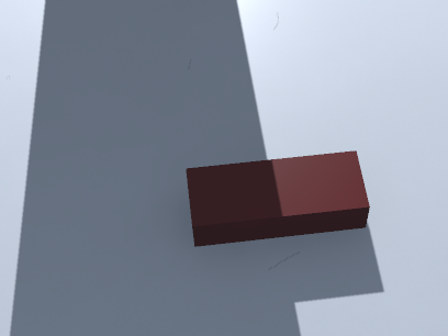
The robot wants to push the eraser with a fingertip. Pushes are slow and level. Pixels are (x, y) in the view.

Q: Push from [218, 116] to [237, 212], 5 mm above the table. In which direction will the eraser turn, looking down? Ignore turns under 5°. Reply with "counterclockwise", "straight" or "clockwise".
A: counterclockwise
